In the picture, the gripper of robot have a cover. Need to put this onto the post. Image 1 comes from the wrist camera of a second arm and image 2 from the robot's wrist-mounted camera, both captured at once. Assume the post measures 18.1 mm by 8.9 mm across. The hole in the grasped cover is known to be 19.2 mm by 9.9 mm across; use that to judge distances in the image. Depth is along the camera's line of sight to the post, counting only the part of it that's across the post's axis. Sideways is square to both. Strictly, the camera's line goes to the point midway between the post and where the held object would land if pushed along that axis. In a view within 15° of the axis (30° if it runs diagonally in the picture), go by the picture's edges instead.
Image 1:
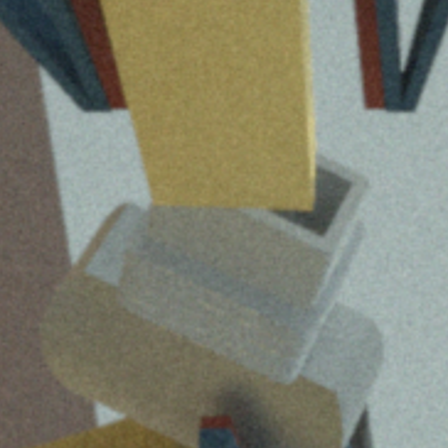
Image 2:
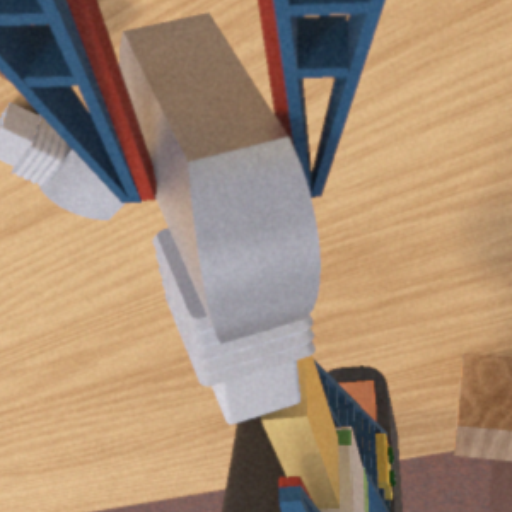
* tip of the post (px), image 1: (235, 175)
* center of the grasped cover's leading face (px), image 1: (268, 175)
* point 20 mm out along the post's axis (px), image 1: (248, 260)
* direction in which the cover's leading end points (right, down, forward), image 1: [0.29, -0.48, -0.83]
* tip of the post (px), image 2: (284, 377)
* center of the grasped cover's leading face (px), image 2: (246, 371)
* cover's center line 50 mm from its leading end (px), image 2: (210, 145)
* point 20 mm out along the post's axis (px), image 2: (264, 323)
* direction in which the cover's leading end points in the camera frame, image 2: [0.04, 0.68, 0.74]
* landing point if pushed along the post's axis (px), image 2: (255, 392)
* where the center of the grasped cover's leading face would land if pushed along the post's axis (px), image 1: (263, 134)
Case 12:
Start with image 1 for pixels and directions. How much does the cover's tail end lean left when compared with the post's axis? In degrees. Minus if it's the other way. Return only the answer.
14
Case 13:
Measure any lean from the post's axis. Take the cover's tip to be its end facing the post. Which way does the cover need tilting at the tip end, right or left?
Left
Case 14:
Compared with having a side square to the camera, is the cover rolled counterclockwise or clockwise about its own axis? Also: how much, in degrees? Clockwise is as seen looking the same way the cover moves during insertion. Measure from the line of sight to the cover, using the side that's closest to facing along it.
counterclockwise, 11 degrees
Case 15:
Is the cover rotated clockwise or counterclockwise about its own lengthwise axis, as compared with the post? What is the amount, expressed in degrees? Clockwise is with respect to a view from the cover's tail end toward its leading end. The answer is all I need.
counterclockwise, 21 degrees
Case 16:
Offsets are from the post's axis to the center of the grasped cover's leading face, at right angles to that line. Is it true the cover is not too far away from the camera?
No
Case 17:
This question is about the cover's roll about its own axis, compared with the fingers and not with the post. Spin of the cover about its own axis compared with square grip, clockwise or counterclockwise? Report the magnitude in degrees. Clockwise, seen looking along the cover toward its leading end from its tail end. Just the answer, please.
counterclockwise, 22 degrees
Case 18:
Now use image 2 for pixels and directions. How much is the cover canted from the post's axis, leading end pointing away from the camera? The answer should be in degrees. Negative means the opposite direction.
-11
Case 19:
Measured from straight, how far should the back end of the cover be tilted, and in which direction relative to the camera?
11°, toward the camera
